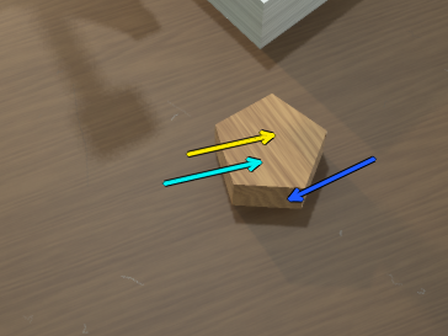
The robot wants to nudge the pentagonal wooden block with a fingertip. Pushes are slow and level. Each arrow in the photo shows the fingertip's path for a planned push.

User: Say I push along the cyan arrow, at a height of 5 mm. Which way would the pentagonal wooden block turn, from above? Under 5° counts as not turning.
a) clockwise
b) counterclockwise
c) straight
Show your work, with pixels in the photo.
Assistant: The push goes from (165, 183) to (259, 162).
In the photo, it goes mostly right.
The center of mass is at (269, 154). Projected to the push's height, it's at (268, 161).
The push's line passes through the center of mass.
Pushing right, through the center of mass, slides it with almost no turn.
Answer: c
